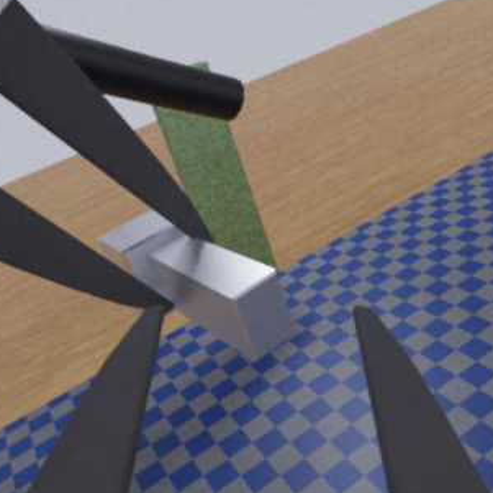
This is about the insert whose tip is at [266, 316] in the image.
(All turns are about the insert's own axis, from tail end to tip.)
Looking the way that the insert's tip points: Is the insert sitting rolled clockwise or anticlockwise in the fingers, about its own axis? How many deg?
29° anticlockwise
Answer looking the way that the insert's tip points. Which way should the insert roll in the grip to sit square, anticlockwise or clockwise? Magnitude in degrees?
29° clockwise
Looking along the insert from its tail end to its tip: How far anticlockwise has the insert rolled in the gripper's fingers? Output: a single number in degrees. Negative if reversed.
+29
